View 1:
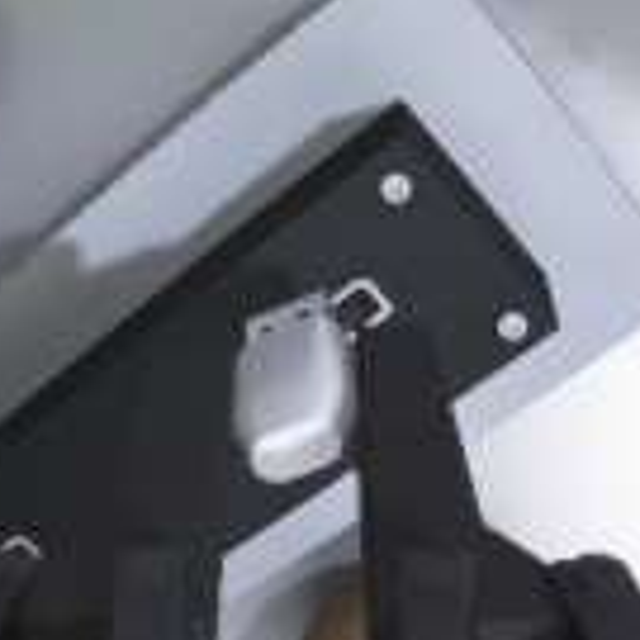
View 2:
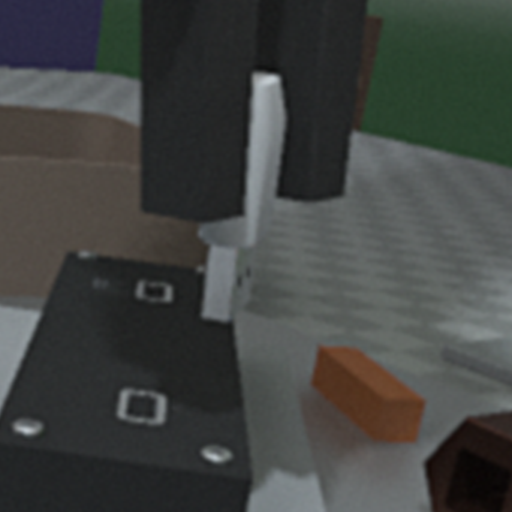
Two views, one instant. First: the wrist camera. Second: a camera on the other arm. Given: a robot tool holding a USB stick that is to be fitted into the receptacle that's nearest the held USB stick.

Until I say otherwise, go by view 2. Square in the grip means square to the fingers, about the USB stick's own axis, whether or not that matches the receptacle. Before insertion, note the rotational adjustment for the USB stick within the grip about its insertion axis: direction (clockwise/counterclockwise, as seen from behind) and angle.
Clockwise, 25°
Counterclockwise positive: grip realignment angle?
-25°
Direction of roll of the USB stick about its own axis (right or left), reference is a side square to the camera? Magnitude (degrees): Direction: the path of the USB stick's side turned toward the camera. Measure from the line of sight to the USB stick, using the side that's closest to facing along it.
14 degrees left
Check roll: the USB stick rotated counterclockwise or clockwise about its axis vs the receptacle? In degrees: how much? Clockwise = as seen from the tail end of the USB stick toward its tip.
17 degrees clockwise
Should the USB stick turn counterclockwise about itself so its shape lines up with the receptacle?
yes
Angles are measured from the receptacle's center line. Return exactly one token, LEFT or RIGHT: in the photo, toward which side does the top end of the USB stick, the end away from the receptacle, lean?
LEFT
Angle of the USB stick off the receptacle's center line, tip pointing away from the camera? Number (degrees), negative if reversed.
5
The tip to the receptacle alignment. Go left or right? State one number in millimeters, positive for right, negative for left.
-10.9
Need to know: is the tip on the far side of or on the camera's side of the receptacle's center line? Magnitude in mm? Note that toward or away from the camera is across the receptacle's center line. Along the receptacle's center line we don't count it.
0.5 mm to the camera's side
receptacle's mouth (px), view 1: (342, 319)
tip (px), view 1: (291, 318)
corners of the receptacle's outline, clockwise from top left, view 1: (300, 331), (363, 284), (384, 308), (322, 354)
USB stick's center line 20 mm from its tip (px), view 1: (293, 386)
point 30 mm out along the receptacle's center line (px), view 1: (332, 416)
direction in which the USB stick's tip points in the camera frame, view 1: [-0.02, -0.46, 0.89]
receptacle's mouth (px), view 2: (142, 406)
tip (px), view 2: (226, 309)
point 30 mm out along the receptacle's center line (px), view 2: (170, 227)
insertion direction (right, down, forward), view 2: [-0.11, 0.91, 0.41]
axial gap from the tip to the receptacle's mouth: 18.4 mm
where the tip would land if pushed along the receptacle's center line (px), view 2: (206, 417)
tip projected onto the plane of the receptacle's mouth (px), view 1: (301, 266)
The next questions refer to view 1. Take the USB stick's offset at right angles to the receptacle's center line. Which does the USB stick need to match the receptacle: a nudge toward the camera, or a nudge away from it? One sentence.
It needs a nudge away from the camera.
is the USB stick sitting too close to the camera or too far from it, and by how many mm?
too close to the camera, 7.9 mm
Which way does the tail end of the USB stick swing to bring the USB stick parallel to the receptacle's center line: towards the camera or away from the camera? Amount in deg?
1 degree away
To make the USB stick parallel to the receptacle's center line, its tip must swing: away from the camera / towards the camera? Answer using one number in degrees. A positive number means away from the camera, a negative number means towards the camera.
-1
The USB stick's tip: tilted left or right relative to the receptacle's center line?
left
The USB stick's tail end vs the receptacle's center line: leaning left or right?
right
